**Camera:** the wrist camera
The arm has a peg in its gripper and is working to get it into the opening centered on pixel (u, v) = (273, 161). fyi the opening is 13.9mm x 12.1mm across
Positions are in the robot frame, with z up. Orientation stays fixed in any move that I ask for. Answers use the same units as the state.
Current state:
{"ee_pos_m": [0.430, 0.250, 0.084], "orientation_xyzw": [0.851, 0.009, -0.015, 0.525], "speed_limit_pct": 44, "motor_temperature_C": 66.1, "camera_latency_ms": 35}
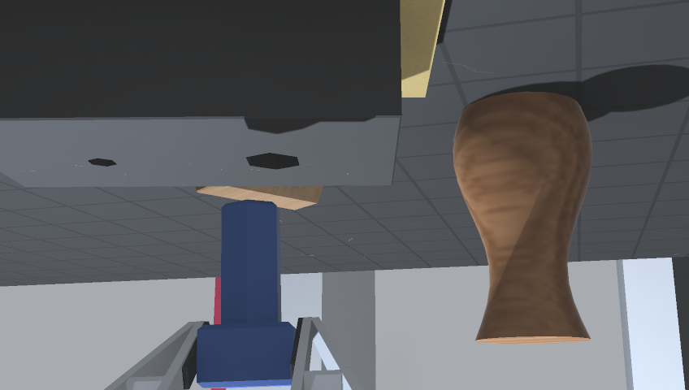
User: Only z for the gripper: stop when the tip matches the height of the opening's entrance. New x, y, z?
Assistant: [0.430, 0.250, 0.068]
